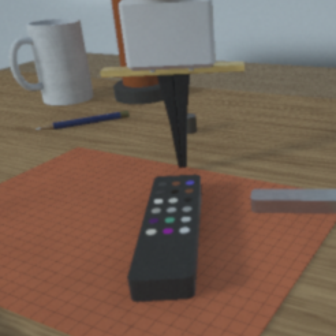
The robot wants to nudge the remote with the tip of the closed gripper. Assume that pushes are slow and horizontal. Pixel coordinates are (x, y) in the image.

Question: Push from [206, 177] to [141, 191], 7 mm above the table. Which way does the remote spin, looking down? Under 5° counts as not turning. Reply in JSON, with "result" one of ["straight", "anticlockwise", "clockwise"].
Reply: {"result": "anticlockwise"}
